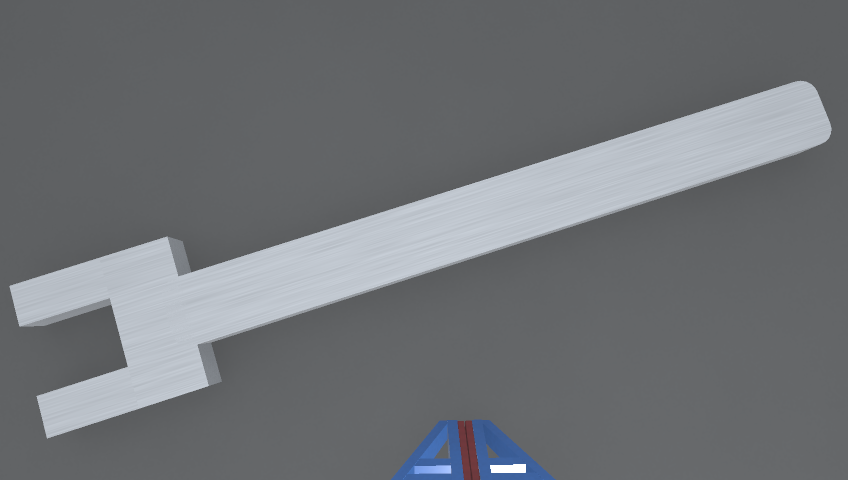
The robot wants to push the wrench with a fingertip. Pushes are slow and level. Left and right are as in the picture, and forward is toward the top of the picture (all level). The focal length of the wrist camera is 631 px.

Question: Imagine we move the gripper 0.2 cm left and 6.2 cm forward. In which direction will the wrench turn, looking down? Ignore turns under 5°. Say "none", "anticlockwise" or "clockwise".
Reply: anticlockwise

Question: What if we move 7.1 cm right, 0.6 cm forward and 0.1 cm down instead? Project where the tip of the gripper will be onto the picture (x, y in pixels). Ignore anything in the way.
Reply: (776, 400)

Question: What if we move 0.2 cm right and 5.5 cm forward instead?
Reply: (469, 183)
